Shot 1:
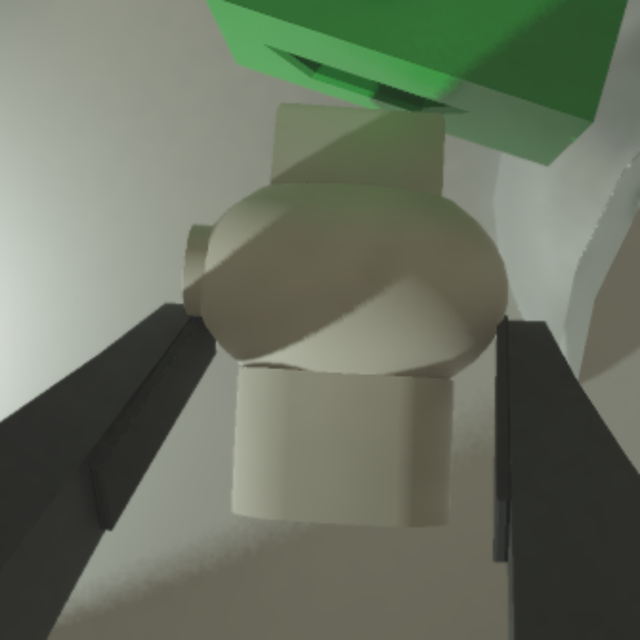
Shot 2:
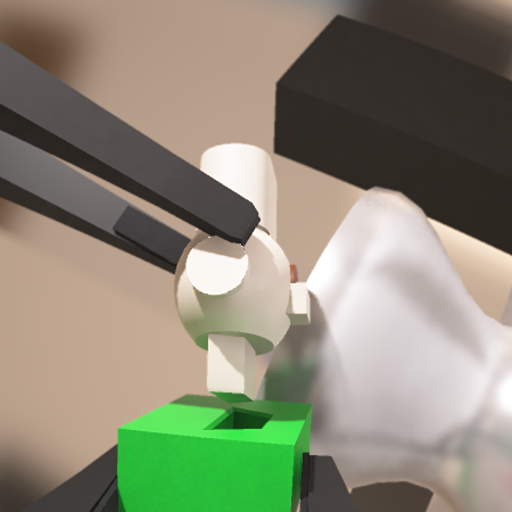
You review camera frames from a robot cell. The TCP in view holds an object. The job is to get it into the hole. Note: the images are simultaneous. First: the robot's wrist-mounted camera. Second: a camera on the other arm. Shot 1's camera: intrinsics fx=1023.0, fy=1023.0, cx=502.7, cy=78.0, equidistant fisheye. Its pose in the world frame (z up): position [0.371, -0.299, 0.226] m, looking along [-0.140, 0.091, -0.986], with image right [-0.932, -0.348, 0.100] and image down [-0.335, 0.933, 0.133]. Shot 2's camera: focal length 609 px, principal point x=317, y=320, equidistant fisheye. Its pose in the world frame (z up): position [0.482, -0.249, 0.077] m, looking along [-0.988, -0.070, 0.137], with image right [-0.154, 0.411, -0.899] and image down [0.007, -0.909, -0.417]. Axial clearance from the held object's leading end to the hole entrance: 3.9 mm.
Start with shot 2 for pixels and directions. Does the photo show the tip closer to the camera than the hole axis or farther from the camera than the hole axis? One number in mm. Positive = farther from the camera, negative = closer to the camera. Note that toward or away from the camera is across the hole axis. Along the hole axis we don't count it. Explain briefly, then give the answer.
Shot 2: tip at x=234, y=397, hole at x=243, y=419
Shot 1: tip at x=361, y=114, hole at x=366, y=87
Let g be the gap along the axis, d the offset away from shot 2's camera, and s the offset to the right in shot 2
s ≈ -2.0 mm
In shot 2 it looks 4.1 mm out along the axis: 0.98 g + 0.18 d = 4.1
In shot 1 it looks 0.5 mm across the axis (right is positive): 0.97 d + 0.26 s = 0.5
Solving: g = 4.0 mm, d = 1.1 mm
Answer: 1.1

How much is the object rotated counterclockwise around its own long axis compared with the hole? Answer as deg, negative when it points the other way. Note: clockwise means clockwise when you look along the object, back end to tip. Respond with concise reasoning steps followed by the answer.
Across its tip, its midline runs from x=219, y=397 to x=248, y=397
Matched to the hole, that would run from x=219, y=397 to x=248, y=397
So it's rolled about 0°
Answer: 0

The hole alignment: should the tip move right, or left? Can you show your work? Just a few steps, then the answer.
Tip at x=234, y=397, hole at x=243, y=419
Gap along the axis ≈ 3.9 mm
Pushed straight in, it lands at x=233, y=417
Its miss has a component of 10.3 px left
Scale that way ≈ 5.13 px/mm
Offset = 10.3 / 5.13 = 2.0 mm
Answer: right

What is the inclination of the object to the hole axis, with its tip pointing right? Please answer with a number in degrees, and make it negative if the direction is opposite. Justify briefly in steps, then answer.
Tip at x=234, y=397
30 mm back along its center line: x=237, y=252
If it were straight, that would be at x=243, y=243
The difference has a component of 5.5 px left
At about 4.99 px/mm, that's 5.5 / 4.99 = 1.1 mm
Its back end leans asin(1.1 / 30) = 2° that way, so its tip points right
Answer: 2

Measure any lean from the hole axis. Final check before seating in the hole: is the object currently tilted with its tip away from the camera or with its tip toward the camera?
It is tilted with its tip 16° toward the camera.
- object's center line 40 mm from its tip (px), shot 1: x=343, y=445
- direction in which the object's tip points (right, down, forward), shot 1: [0.02, -0.94, 0.33]
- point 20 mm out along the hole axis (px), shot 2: x=249, y=316
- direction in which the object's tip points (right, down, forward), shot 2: [0.01, 0.97, -0.25]
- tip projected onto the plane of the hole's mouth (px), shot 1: x=371, y=85
